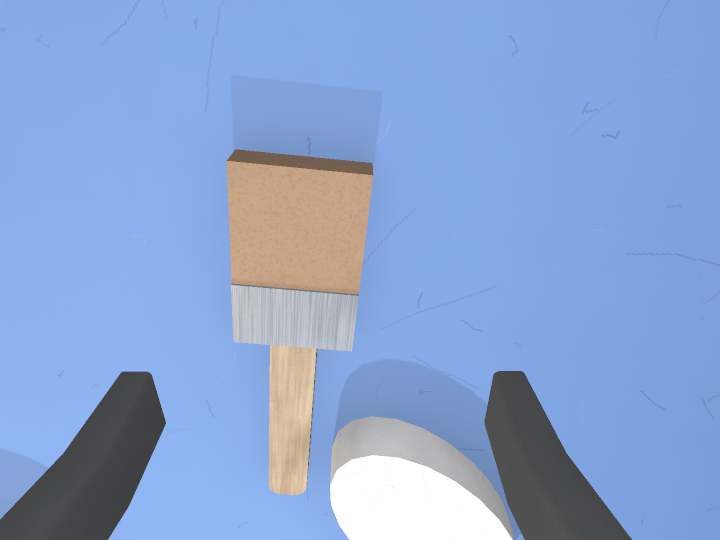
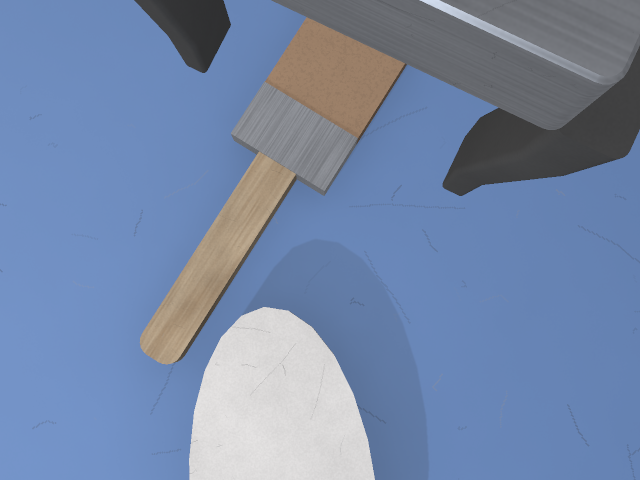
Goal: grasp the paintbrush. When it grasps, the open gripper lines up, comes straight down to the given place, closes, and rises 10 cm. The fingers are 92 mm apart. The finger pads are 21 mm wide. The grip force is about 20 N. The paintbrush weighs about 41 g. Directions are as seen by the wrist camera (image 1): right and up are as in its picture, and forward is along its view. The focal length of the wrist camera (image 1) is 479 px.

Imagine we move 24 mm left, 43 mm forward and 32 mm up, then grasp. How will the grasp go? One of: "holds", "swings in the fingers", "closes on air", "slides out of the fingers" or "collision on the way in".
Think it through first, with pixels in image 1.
Open fingertips: (142, 282) and (391, 282)
Their height above the table: 6 mm
Way in: clear.
The fingers overlap it by 7 mm from their tips.
Width at the pads: 44 mm
Once gripped, the pads press on it head-on.
Weight: about 41 g
Center of mass: (295, 327), 21 mm horizontally from the middle of where it's gripped
The pads can hold that.
Answer: holds
